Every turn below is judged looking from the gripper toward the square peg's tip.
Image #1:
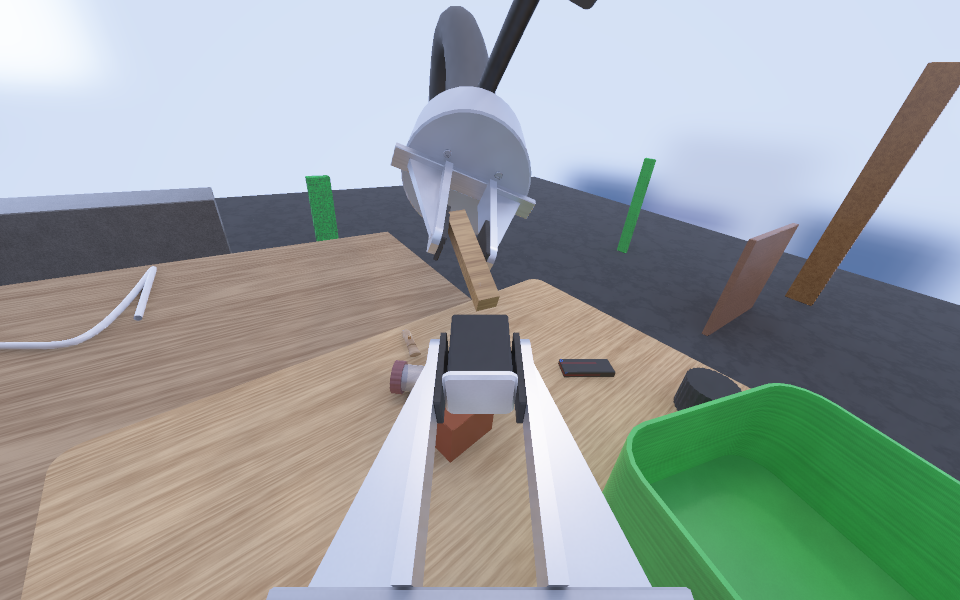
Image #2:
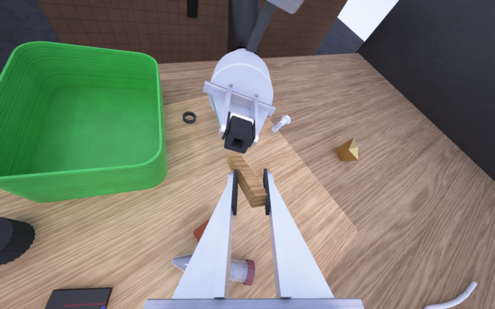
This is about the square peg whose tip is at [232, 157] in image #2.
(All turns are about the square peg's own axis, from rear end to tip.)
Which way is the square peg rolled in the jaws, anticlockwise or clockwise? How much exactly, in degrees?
Clockwise, 17°
